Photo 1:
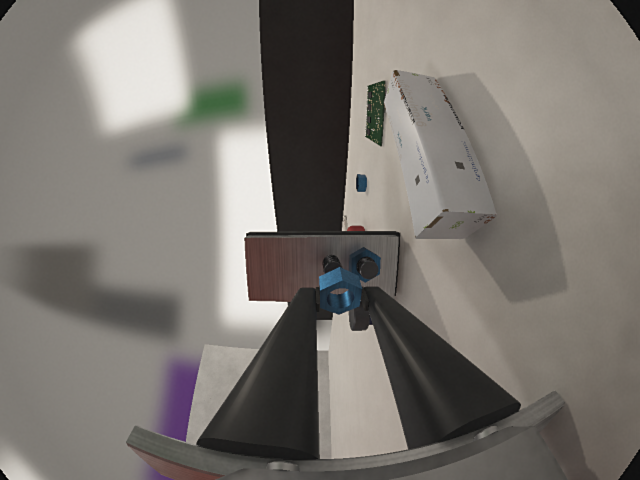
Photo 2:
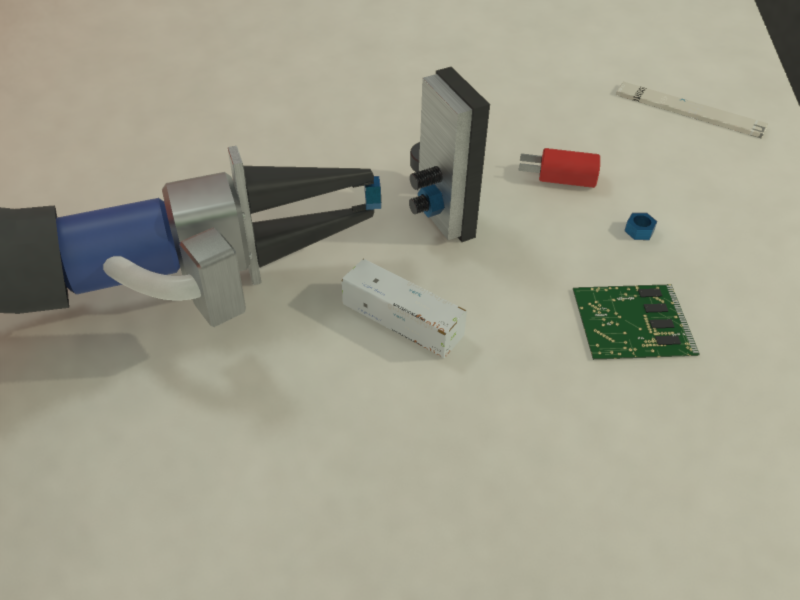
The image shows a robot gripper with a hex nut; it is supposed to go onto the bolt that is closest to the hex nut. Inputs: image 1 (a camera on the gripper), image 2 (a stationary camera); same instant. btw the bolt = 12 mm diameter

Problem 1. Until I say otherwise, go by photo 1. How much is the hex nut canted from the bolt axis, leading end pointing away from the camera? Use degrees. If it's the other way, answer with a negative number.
-21
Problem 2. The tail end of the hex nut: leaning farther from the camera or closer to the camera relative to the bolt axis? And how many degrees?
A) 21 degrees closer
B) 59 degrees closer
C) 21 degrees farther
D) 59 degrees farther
C
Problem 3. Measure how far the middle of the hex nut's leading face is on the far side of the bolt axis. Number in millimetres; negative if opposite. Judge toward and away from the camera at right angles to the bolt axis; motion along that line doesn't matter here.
0.3
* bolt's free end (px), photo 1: [333, 271]
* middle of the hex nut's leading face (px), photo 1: [338, 284]
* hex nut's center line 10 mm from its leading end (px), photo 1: [340, 298]
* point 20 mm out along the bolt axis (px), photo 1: [336, 281]
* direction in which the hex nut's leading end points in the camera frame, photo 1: [-0.02, -0.51, 0.86]
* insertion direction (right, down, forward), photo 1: [0.00, -0.16, 0.99]
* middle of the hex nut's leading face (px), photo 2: [380, 192]
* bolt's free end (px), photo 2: [413, 181]
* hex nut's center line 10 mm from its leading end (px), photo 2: [365, 193]
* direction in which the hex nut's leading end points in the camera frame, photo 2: [0.99, -0.08, 0.06]
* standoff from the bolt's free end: 24.6 mm
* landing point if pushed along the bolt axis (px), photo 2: [413, 182]
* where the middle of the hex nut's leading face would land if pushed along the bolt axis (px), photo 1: [334, 271]
